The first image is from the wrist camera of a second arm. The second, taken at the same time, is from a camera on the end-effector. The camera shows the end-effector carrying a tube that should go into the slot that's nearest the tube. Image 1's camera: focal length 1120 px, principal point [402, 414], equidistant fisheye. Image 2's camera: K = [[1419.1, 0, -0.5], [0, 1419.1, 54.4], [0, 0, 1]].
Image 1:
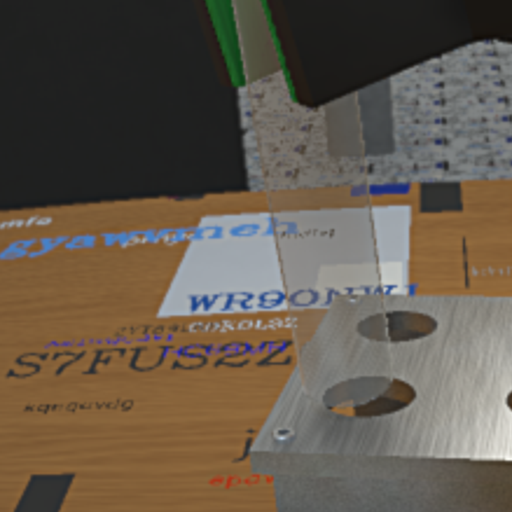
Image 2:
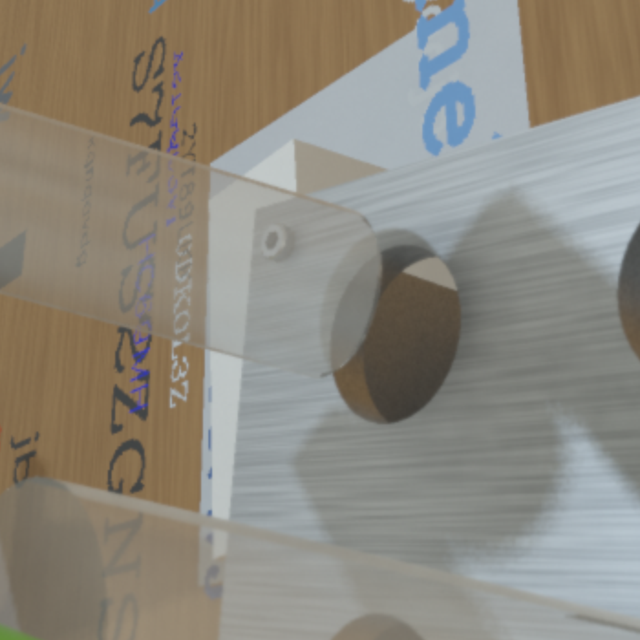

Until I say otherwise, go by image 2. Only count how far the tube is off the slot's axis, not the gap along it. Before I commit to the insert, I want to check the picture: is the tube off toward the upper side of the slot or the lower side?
It's off toward the upper side in the picture.
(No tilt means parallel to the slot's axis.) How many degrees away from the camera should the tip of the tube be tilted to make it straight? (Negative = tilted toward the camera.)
11°
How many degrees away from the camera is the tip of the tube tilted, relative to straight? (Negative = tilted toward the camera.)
-11°
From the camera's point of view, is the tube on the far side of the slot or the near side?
The far side
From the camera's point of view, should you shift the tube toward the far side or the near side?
The near side
